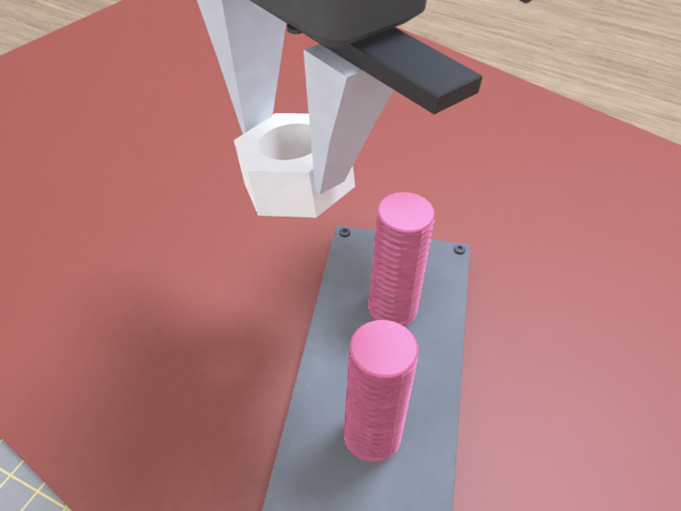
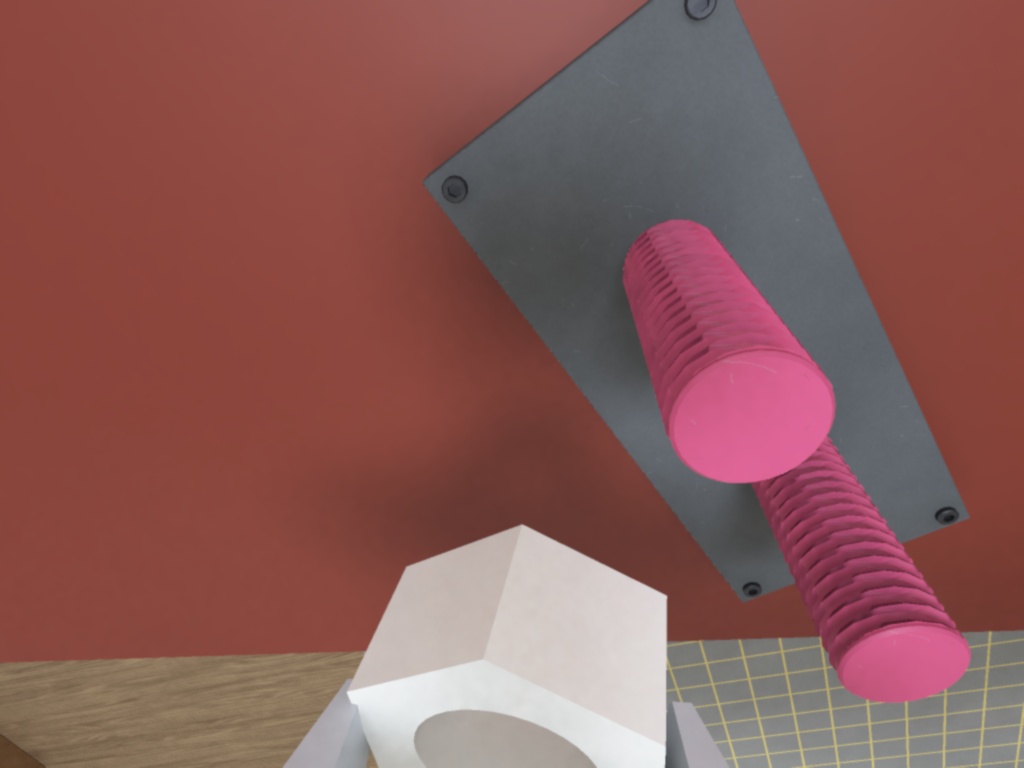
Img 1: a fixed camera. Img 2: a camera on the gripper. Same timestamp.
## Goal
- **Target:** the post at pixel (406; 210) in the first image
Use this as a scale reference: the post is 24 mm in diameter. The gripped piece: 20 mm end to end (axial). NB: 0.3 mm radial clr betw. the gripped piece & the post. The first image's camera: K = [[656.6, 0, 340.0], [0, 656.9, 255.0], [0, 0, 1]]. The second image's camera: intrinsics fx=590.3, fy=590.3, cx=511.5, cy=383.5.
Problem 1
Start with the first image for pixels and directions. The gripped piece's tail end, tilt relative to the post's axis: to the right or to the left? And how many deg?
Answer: Left, 8 degrees
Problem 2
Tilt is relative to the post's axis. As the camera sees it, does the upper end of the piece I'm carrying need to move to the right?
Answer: Yes
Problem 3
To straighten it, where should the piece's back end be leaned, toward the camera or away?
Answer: It should be leaned toward the camera.
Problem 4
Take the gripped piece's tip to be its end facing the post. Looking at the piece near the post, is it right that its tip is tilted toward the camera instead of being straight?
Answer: Yes
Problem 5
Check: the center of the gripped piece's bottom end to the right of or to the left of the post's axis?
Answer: Left
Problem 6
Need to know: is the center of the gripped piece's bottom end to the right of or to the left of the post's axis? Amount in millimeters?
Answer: Left, 43.0 mm
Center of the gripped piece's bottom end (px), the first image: (299, 185)
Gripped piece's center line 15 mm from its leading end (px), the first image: (293, 153)
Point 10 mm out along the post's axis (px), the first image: (408, 192)
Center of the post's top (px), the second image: (751, 424)
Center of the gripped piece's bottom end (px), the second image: (536, 627)
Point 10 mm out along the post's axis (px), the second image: (774, 468)
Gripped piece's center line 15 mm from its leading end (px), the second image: (515, 724)
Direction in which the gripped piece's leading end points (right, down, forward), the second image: [0.22, -0.52, 0.82]
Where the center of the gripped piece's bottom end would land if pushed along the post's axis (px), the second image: (537, 566)
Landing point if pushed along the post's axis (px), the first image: (299, 208)
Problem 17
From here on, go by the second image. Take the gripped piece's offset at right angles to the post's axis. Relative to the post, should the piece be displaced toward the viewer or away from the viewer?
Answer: Toward the viewer
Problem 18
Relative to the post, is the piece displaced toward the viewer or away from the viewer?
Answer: Away from the viewer
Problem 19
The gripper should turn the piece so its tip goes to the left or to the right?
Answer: So the tip goes to the left.
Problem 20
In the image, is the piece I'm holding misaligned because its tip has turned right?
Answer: Yes
